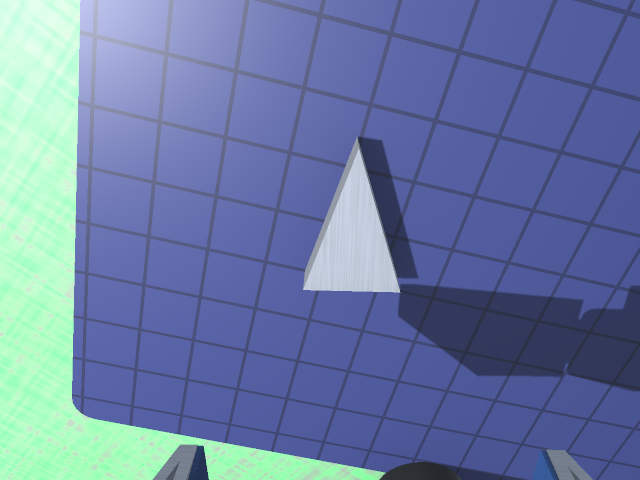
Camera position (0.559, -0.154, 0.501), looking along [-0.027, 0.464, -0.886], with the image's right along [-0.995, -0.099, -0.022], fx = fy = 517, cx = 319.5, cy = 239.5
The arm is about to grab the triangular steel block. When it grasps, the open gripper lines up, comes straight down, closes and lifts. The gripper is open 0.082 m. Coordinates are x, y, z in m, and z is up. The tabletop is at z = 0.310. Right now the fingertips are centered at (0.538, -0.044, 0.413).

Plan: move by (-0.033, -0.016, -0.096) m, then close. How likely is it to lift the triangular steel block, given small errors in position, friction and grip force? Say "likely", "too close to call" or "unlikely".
unlikely
